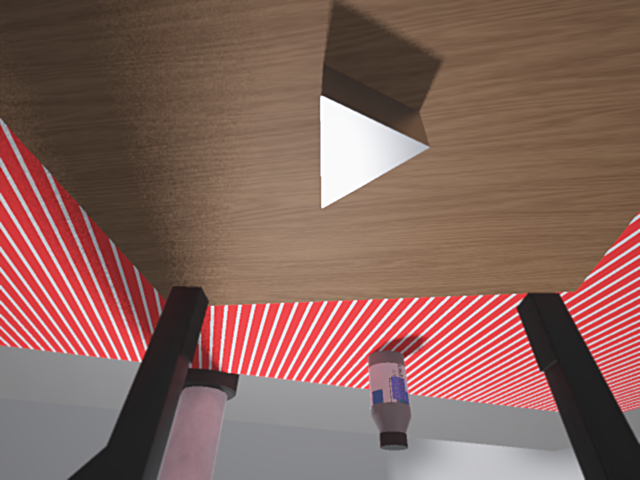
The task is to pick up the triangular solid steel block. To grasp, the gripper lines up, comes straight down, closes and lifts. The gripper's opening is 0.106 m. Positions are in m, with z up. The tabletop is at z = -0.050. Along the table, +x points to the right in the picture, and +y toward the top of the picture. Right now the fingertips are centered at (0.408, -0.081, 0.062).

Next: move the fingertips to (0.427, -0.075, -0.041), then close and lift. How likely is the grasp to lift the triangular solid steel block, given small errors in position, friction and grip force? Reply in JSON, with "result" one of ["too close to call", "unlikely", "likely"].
{"result": "too close to call"}

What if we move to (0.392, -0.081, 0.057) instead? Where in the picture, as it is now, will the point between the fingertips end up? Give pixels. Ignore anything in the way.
(314, 282)

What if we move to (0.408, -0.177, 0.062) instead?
(345, 388)

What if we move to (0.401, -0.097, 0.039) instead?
(337, 268)

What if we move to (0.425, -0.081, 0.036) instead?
(402, 238)
